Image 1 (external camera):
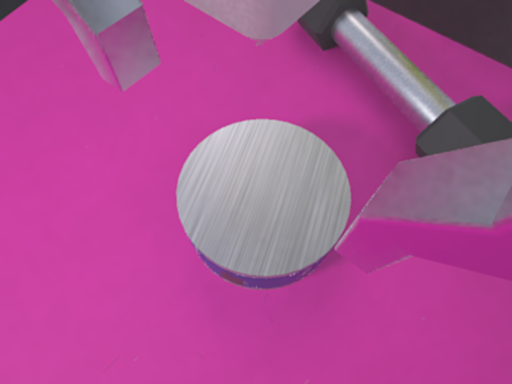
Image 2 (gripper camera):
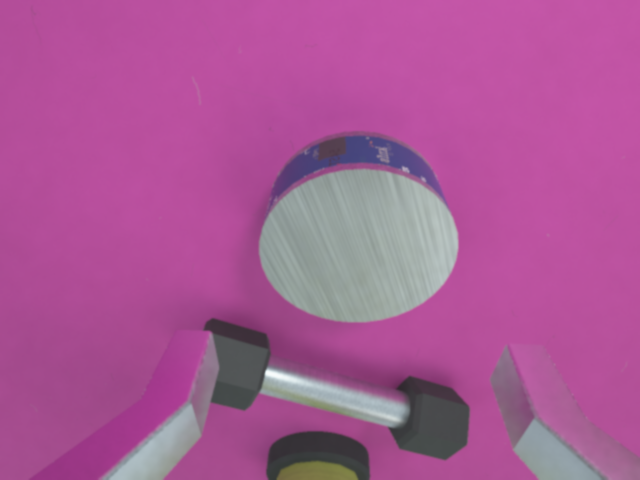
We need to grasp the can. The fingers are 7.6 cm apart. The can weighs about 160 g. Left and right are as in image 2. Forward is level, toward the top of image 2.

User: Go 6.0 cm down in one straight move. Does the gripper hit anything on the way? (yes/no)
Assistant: no
